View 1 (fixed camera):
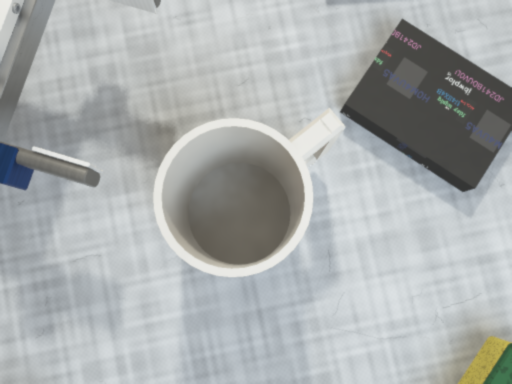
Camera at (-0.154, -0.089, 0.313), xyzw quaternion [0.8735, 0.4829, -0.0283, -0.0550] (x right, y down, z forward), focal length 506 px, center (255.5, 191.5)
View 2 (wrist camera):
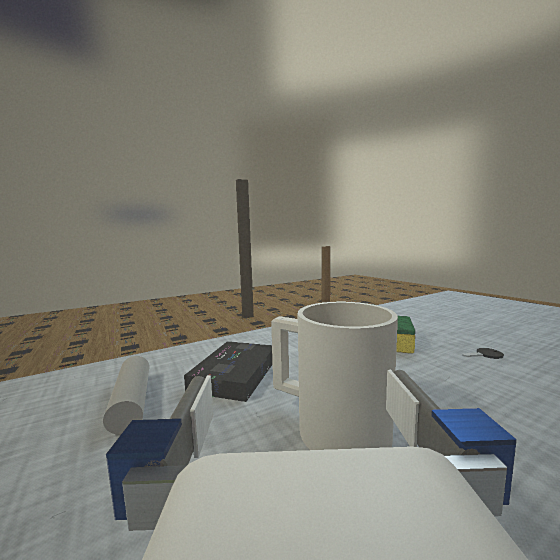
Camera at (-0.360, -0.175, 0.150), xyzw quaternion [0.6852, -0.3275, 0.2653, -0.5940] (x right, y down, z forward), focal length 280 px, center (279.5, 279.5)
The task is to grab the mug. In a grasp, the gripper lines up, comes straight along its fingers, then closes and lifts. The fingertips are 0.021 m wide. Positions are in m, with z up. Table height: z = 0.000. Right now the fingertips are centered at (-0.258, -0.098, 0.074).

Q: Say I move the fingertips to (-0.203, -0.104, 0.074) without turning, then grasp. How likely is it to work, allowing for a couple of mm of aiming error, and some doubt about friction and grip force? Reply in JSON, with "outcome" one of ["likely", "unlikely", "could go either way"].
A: {"outcome": "unlikely"}

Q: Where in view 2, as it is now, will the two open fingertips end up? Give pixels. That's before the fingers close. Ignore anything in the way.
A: (289, 359) and (426, 354)

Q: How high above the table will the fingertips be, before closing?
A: 0.074 m
